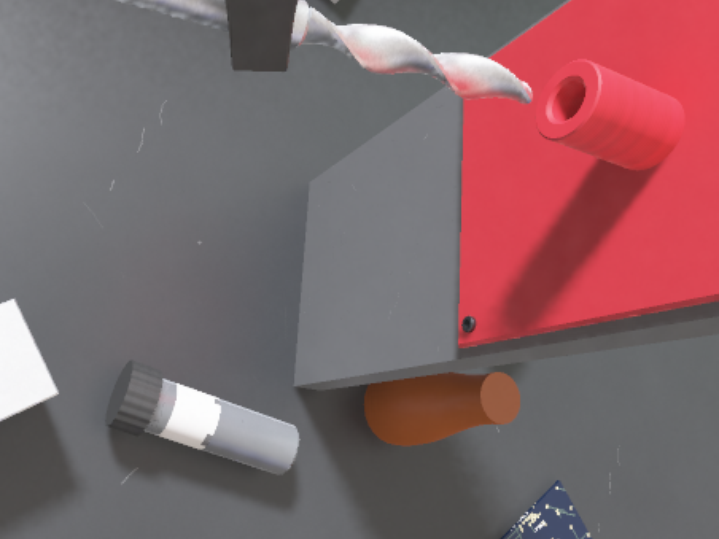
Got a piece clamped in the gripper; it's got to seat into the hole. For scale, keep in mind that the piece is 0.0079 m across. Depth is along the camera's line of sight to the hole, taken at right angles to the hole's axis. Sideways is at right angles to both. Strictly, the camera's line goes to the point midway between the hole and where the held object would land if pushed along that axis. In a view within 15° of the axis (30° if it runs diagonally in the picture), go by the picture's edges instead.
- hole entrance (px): (565, 99)
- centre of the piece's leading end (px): (521, 92)
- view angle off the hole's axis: 50 degrees
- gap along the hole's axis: 10.4 mm

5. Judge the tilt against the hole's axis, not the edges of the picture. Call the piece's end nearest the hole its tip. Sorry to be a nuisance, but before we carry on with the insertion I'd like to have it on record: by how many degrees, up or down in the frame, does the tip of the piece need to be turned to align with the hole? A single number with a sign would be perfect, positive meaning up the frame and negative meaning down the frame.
-4°

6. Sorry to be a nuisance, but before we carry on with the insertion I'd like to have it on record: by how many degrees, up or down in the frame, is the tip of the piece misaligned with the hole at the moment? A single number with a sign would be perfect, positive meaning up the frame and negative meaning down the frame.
+4°
